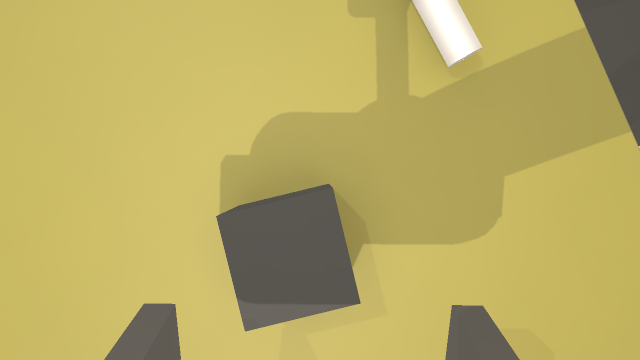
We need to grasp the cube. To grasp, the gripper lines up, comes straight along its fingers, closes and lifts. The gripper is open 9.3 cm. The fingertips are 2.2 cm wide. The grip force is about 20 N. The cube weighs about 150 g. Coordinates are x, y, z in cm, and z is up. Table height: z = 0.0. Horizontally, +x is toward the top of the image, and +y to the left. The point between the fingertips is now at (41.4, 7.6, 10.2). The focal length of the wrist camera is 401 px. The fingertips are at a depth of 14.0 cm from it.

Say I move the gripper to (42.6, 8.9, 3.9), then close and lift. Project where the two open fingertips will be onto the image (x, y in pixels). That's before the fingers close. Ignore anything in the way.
(197, 254) and (381, 256)

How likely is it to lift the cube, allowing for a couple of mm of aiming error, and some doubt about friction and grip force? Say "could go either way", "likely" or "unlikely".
likely

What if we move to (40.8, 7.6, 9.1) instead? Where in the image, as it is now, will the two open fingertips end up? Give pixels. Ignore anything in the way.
(190, 332) and (436, 333)

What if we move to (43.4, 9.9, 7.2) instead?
(150, 251) and (371, 253)

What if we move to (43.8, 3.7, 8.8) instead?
(295, 249) and (535, 251)
